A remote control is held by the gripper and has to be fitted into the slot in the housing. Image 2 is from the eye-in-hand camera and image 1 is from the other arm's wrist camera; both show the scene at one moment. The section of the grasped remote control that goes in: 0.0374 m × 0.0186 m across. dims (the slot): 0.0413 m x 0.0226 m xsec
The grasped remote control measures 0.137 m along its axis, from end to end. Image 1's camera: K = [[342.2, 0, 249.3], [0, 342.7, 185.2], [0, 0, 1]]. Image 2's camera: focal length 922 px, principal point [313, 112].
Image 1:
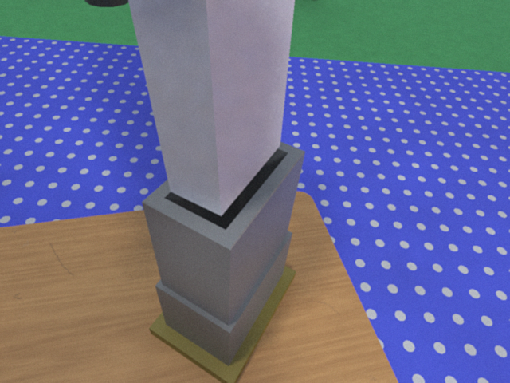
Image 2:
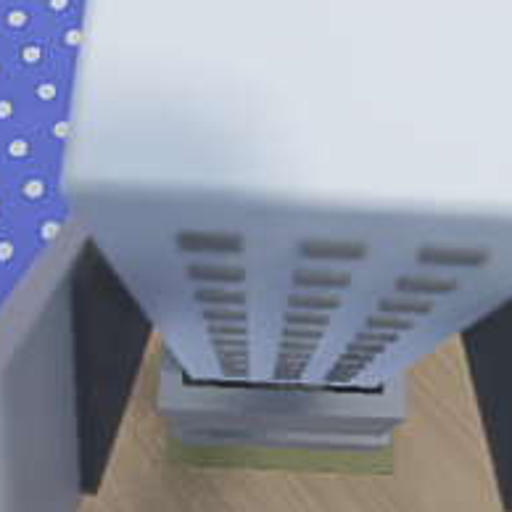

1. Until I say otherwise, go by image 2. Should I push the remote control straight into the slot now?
Yes. It's lined up and straight, so push it straight in.
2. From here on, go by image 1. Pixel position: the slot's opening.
[231, 173]
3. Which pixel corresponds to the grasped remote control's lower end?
[229, 168]
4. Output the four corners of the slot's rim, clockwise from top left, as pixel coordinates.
[164, 197], [235, 131], [288, 152], [225, 229]
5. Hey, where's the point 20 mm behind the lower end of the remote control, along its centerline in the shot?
[227, 117]
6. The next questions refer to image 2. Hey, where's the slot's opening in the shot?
[285, 334]
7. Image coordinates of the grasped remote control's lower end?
[286, 336]
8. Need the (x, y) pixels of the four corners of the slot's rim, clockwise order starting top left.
[191, 276], [384, 285], [383, 394], [181, 385]
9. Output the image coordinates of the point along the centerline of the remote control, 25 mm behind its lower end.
[290, 317]
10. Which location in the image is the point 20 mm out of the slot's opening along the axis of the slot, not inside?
[286, 316]
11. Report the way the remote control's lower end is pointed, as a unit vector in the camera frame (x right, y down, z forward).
[-0.06, 0.36, 0.93]
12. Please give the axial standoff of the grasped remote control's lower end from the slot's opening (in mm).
2 mm
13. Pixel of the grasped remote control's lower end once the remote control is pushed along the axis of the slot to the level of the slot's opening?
[286, 337]
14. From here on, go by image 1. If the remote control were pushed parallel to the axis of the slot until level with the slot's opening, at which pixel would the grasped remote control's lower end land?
[229, 173]
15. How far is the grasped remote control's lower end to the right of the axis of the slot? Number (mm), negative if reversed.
-1
